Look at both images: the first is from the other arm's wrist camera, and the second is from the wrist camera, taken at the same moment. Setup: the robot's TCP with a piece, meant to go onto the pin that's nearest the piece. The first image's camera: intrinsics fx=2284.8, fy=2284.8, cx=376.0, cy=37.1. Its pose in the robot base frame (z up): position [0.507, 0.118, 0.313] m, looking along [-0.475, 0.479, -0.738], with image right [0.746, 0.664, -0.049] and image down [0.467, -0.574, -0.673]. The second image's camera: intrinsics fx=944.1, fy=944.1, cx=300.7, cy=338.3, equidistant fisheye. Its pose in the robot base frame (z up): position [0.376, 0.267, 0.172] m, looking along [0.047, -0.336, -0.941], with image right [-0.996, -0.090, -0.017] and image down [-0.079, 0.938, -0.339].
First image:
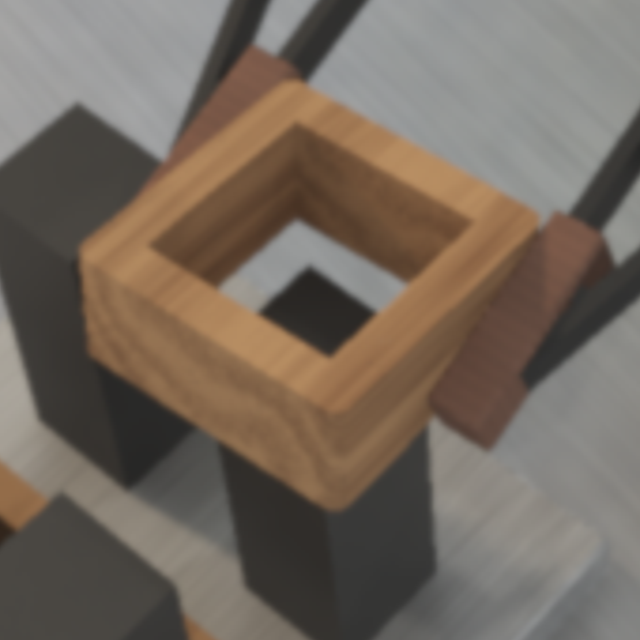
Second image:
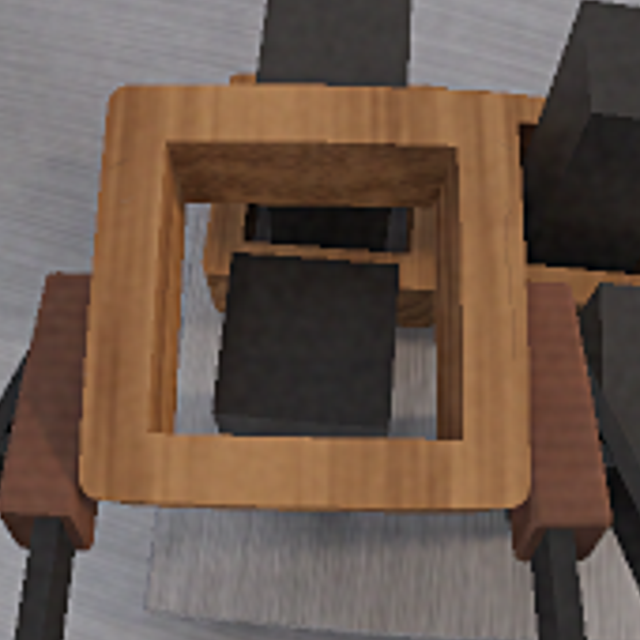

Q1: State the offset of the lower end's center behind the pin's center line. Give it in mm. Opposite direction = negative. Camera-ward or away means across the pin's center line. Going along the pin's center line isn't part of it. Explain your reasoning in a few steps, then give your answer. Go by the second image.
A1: The second image: lower end at [307, 326], pin at [308, 337]
The first image: lower end at [311, 333], pin at [313, 353]
Let g be the gap along the axis, d the offset away from the second image's camera, and s the offset to the right in the second image
s ≈ 0.0 mm
In the second image it looks 1.2 mm out along the axis: 0.34 g + 0.94 d = 1.2
In the first image it looks 2.5 mm out along the axis: 0.57 g - 0.61 d + 0.55 s = 2.5
Solving: g = 4.1 mm, d = -0.2 mm
Final answer: -0.2
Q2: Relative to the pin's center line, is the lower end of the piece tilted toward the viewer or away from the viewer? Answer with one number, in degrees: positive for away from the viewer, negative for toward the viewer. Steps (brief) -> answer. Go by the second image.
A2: Lower end at [307, 326]
10 mm back along its center line: [308, 304]
If it were straight, that would be at [306, 291]
The difference has a component of 12.5 px toward the viewer
At about 9.11 px/mm, that's 12.5 / 9.11 = 1.4 mm
Its top leans asin(1.4 / 10) = 8° that way, so its lower end points away from the viewer
Final answer: 8
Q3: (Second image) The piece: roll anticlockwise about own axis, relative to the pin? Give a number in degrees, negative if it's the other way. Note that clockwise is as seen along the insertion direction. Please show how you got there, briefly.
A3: Across its lower end, its midline runs from [125, 322] to [489, 330]
Matched to the pin, that would run from [126, 310] to [489, 342]
So it's rolled about 4° anticlockwise
Final answer: 4
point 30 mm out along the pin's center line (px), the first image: [295, 209]
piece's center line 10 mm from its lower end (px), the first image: [312, 279]
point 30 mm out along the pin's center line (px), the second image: [304, 219]
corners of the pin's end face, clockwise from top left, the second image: [231, 251], [399, 264], [389, 428], [211, 413]
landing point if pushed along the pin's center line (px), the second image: [308, 338]
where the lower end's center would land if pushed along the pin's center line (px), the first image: [314, 351]
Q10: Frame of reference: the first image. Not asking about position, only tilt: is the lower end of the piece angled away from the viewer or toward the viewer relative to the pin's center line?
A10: toward
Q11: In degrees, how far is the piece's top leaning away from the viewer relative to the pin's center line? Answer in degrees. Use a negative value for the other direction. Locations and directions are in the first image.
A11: 6
